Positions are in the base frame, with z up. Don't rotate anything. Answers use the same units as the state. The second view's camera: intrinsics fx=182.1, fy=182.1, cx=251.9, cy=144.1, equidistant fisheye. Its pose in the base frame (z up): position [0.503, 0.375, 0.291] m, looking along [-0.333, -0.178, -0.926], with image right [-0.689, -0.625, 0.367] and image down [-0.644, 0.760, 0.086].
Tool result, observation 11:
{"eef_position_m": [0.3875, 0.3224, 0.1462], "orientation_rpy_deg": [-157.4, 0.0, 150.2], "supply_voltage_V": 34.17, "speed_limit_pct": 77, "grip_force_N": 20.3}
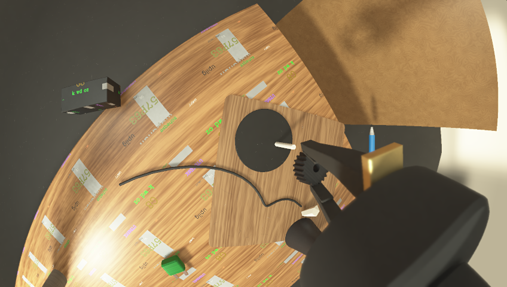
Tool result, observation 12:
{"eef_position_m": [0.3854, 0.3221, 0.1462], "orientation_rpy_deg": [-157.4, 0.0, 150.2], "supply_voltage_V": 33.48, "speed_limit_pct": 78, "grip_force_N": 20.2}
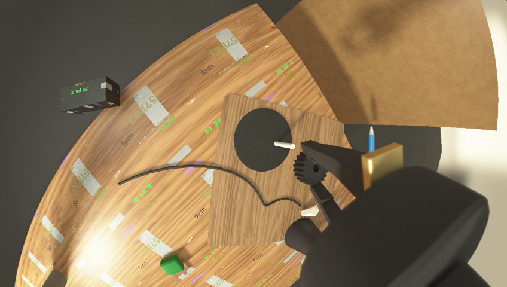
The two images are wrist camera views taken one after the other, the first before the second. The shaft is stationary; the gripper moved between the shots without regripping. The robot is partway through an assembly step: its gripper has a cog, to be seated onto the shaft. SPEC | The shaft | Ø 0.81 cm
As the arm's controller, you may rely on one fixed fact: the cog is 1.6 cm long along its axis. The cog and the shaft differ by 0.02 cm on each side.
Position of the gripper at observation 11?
[0.3875, 0.3224, 0.1462]
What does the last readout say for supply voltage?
33.48 V
